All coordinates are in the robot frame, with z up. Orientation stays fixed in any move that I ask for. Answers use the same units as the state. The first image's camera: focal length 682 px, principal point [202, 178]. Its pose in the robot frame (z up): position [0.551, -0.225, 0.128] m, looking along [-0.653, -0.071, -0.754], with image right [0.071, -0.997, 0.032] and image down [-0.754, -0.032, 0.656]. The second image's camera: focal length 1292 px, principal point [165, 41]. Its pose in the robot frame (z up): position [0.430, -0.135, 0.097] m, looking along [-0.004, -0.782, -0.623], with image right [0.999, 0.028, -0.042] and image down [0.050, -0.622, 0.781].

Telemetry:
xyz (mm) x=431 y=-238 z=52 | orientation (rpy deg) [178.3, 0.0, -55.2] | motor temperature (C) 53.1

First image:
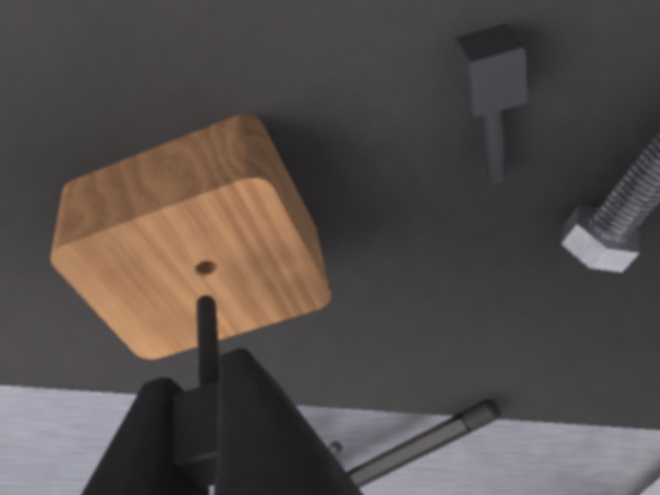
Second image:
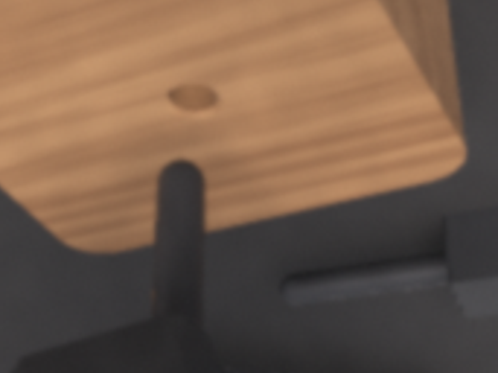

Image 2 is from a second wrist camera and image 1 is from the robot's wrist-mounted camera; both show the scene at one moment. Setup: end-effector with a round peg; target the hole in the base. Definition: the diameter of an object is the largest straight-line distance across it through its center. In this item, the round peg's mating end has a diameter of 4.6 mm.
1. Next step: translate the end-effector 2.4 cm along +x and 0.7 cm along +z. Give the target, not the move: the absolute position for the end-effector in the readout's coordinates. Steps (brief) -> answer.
Now at x=431 y=-238 z=52
Move by x=24 y=0 z=7
x: 431 + 24 = 455
y: -238 + 0 = -238
z: 52 + 7 = 59
=> x=455 y=-238 z=59
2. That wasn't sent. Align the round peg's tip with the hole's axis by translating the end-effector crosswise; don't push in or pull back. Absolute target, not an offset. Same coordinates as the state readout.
x=432 y=-238 z=52
